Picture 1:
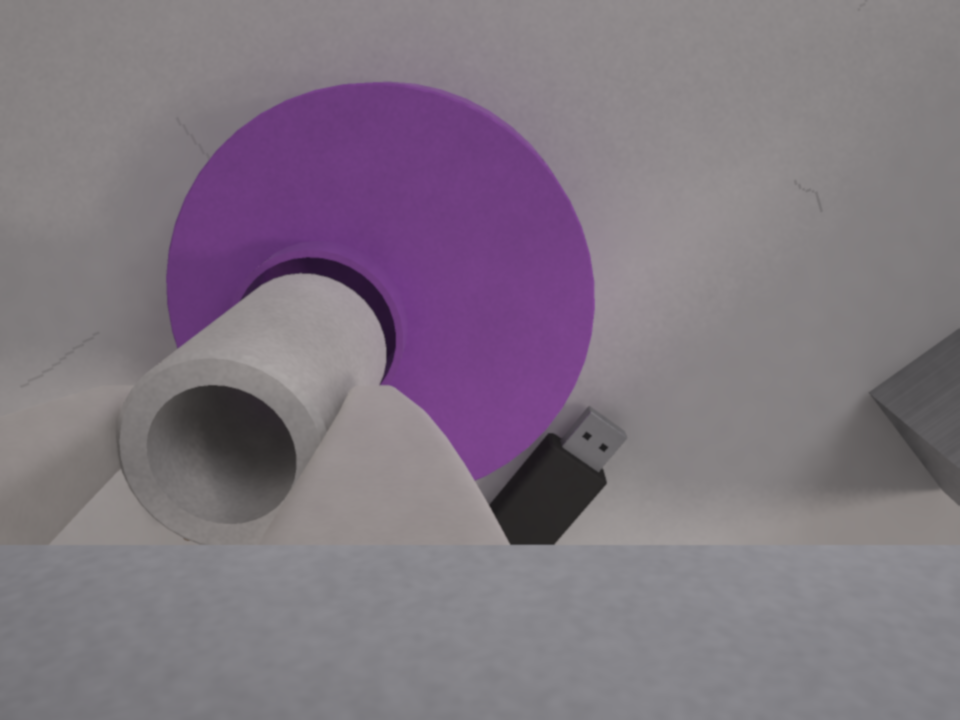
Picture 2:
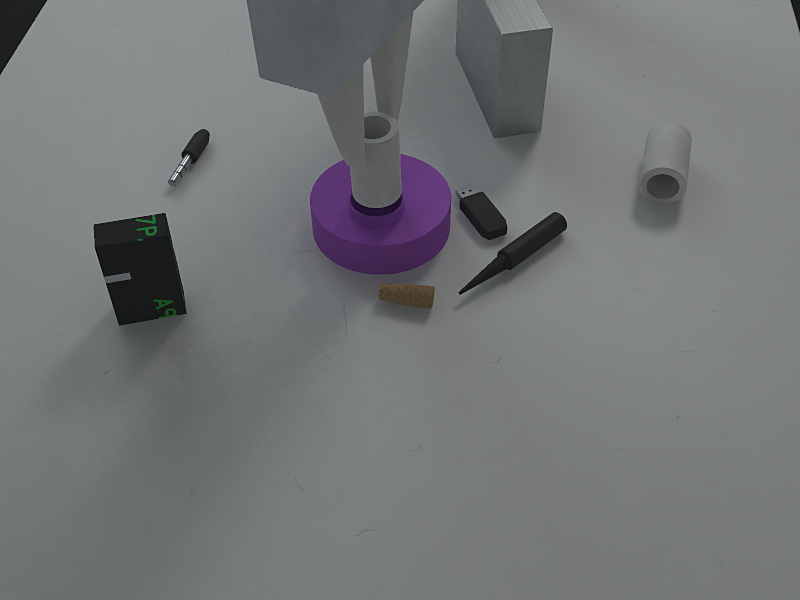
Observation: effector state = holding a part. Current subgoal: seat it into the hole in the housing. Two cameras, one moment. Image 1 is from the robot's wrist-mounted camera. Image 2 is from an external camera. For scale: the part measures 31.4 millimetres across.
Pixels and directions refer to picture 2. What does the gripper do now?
It's lined up and straight, so guide it straight in.
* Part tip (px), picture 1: (308, 350)
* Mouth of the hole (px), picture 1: (315, 337)
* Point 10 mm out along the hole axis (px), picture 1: (305, 351)
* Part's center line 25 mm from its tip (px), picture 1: (273, 393)
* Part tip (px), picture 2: (377, 190)
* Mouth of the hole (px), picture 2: (376, 198)
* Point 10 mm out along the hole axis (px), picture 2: (375, 186)
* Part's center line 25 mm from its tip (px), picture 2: (375, 160)
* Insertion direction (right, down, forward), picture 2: [0.01, 0.68, 0.73]
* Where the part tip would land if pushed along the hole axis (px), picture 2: (377, 199)
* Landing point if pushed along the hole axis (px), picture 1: (314, 340)
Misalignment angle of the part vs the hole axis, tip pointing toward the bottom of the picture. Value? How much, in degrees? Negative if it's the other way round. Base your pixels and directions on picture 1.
0
